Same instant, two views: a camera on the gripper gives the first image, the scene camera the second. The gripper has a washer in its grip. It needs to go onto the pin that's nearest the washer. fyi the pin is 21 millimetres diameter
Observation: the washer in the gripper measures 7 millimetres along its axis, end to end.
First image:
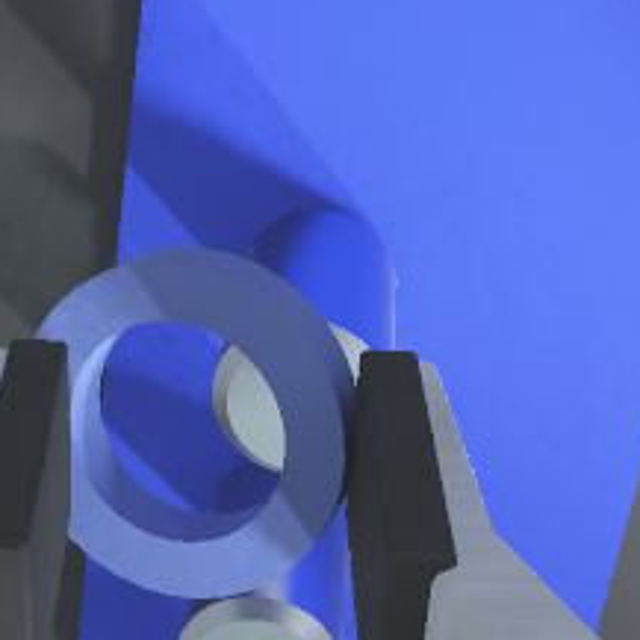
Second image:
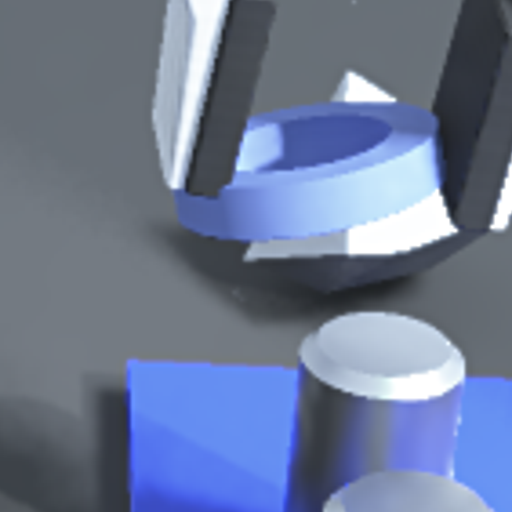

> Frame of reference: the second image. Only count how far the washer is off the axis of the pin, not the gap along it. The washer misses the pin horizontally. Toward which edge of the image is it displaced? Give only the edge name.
left

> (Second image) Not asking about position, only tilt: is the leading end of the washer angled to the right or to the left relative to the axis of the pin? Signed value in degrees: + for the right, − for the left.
+15

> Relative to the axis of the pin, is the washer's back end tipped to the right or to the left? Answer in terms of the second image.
Left

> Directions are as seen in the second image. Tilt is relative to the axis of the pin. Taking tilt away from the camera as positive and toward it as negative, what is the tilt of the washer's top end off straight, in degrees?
+8°

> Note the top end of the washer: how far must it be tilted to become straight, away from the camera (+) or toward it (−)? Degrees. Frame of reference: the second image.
-8°

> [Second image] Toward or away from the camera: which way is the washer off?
Away from the camera

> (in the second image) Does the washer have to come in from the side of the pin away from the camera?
Yes
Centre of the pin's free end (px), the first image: (300, 408)
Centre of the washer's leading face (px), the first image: (199, 409)
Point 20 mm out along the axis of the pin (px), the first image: (285, 511)
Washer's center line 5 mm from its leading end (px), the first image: (181, 426)
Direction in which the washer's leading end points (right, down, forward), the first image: [0.33, -0.16, 0.93]
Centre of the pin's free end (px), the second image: (384, 344)
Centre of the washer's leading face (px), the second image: (311, 195)
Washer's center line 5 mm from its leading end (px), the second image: (305, 157)
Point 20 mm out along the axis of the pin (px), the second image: (401, 202)
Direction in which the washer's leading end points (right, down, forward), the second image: [0.15, 0.94, 0.30]
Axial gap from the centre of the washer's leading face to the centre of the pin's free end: 16.4 mm
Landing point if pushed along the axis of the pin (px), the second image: (299, 310)
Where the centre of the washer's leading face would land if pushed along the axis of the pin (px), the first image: (220, 333)
